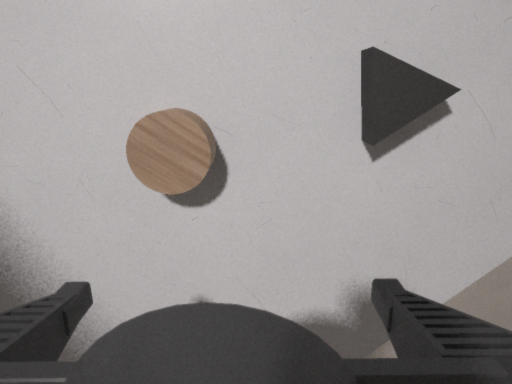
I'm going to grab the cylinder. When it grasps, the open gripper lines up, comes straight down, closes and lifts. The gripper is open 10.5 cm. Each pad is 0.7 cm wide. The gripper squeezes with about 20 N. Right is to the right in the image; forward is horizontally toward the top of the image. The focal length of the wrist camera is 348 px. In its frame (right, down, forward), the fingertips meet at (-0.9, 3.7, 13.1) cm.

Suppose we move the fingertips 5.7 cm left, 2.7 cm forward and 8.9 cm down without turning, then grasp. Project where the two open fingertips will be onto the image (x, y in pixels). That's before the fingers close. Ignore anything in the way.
(56, 169) and (232, 167)

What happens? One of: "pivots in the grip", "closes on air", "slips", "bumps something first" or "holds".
holds

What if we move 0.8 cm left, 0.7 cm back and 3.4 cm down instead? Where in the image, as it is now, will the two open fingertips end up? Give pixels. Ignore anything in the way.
(110, 264) and (330, 261)

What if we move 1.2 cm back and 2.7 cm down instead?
(122, 283) and (350, 280)

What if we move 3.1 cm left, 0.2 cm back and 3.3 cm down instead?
(58, 257) and (282, 254)

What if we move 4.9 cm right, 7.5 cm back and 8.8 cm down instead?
(237, 316) and (391, 314)

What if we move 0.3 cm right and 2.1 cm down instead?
(120, 265) and (362, 263)

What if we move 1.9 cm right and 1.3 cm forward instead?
(139, 262) and (426, 259)
